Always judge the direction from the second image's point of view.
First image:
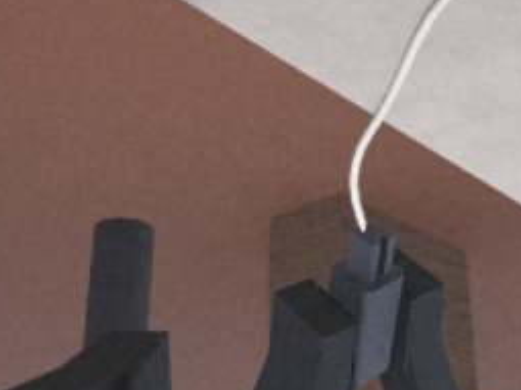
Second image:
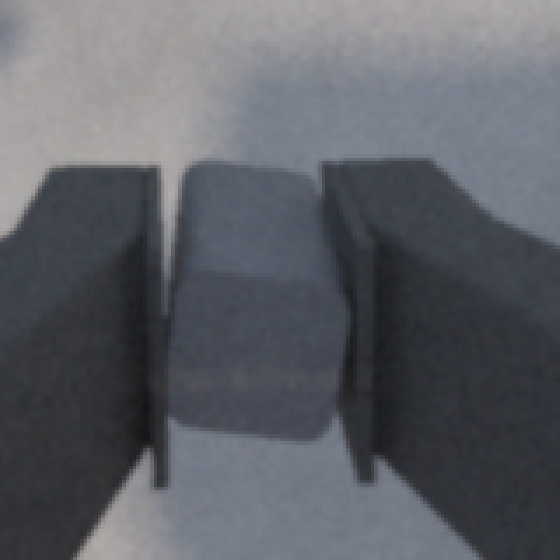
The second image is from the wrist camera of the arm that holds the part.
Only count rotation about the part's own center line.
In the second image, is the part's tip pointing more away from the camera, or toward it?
away
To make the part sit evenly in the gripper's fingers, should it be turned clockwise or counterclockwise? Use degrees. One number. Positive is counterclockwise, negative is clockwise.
+8
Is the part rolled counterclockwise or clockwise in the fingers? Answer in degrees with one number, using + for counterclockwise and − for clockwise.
-8
